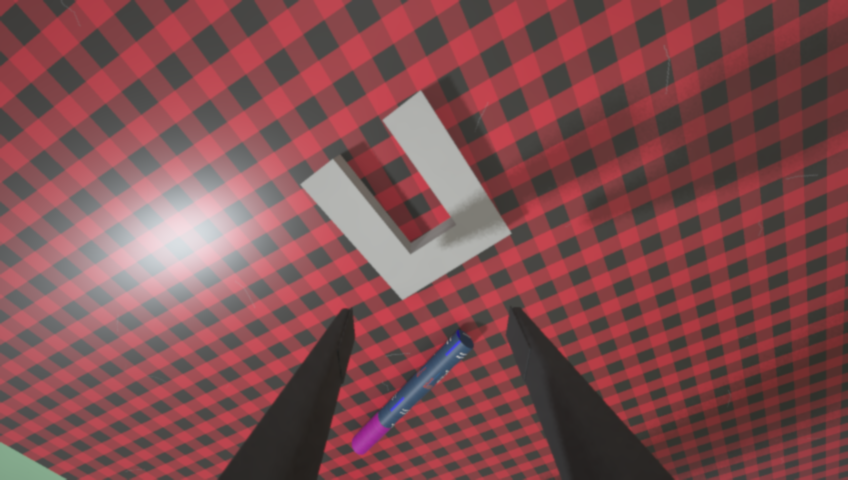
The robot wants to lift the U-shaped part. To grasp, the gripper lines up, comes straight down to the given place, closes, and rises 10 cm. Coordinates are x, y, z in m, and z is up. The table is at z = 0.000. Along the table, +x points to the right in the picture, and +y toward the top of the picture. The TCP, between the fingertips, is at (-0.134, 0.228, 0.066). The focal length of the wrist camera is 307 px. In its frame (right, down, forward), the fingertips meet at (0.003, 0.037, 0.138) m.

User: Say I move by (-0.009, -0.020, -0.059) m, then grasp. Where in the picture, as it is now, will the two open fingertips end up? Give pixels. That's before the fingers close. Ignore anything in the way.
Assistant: (360, 288) and (466, 287)

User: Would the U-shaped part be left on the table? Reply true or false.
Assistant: true

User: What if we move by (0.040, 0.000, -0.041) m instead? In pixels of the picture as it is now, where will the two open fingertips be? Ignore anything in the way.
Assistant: (437, 274) and (557, 273)

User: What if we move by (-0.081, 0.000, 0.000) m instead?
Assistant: (169, 324) and (326, 323)

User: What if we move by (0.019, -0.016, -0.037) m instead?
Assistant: (401, 301) and (520, 300)

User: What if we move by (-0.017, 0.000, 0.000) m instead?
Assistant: (315, 322) and (469, 321)
